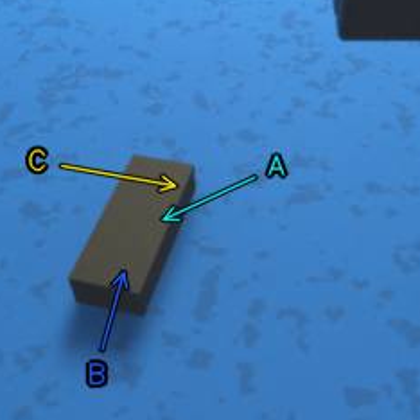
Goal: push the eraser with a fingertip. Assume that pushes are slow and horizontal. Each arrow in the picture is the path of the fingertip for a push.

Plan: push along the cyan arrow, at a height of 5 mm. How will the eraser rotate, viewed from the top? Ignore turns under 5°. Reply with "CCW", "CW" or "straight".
CCW
